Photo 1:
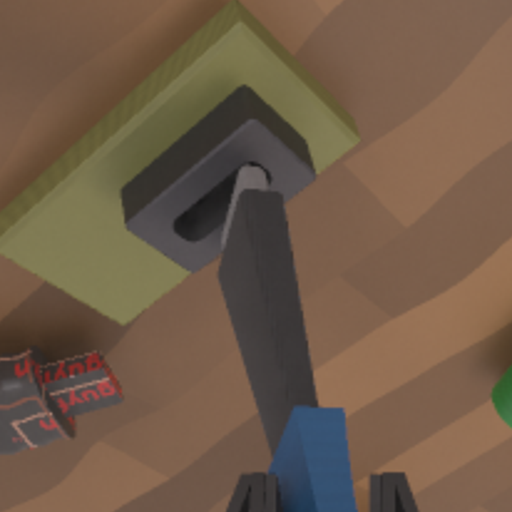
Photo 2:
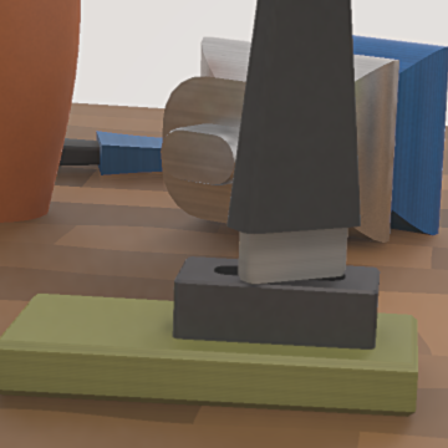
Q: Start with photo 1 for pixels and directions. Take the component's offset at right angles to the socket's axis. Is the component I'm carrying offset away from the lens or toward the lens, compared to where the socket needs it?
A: It's offset away from the lens.

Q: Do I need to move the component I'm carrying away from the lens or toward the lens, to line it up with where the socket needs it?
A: I need to move it toward the lens.

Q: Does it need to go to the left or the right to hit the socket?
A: left

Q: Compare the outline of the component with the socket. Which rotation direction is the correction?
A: Clockwise

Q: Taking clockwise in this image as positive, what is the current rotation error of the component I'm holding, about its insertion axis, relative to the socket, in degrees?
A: -34.6°

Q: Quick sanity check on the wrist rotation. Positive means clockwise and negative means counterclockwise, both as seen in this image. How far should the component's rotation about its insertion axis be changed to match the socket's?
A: 34.6°
